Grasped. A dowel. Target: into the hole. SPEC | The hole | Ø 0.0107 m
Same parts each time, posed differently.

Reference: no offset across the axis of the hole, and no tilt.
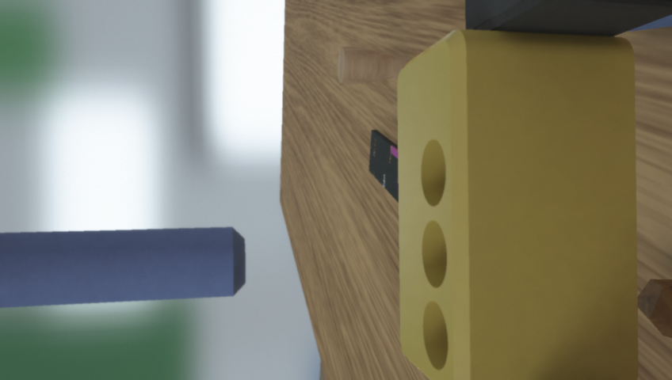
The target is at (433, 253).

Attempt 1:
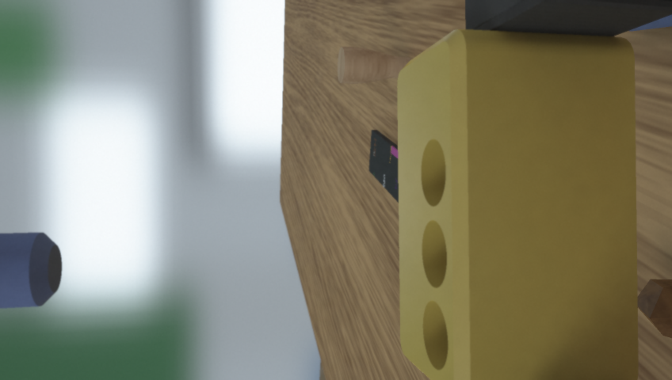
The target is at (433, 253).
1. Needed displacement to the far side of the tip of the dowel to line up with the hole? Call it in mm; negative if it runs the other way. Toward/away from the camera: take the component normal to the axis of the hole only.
0.0

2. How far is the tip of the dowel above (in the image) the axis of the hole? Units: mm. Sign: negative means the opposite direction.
-0.1

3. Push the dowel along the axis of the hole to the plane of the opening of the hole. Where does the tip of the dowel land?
(433, 254)

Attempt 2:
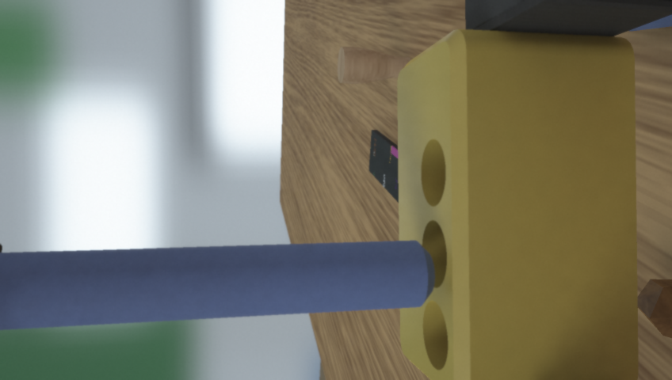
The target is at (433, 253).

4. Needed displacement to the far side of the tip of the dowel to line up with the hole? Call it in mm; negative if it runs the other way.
1.8

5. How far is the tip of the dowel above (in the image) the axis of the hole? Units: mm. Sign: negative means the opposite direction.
-2.9

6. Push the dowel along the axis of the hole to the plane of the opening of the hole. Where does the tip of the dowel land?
(439, 272)

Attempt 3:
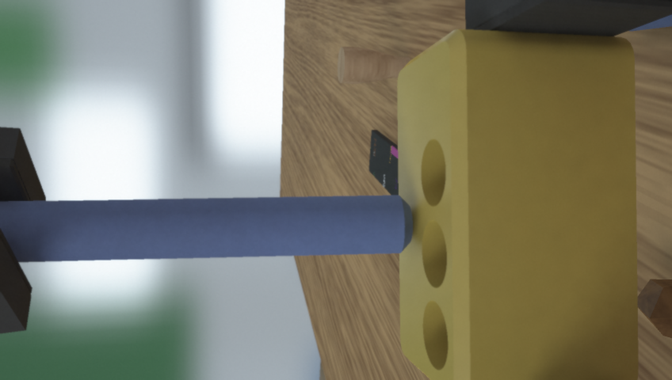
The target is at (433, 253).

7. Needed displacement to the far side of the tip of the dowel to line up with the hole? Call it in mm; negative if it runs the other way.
-9.3

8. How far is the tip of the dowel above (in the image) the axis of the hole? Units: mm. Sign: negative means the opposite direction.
5.1

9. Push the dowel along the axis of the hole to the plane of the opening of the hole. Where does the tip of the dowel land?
(413, 223)

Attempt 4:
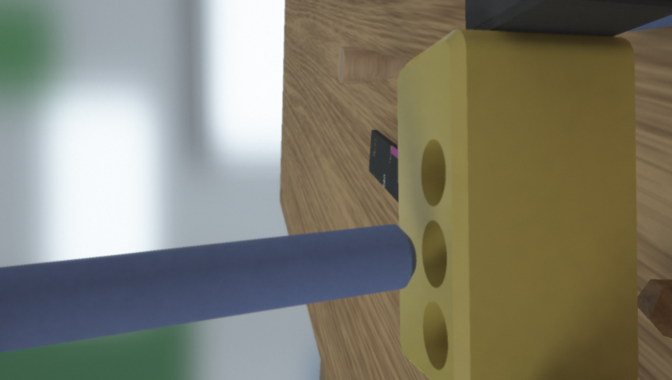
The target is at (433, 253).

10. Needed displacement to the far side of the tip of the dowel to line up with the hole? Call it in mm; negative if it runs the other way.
-0.1

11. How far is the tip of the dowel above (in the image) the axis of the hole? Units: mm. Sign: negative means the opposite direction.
0.0

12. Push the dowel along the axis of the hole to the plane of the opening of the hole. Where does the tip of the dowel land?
(433, 254)
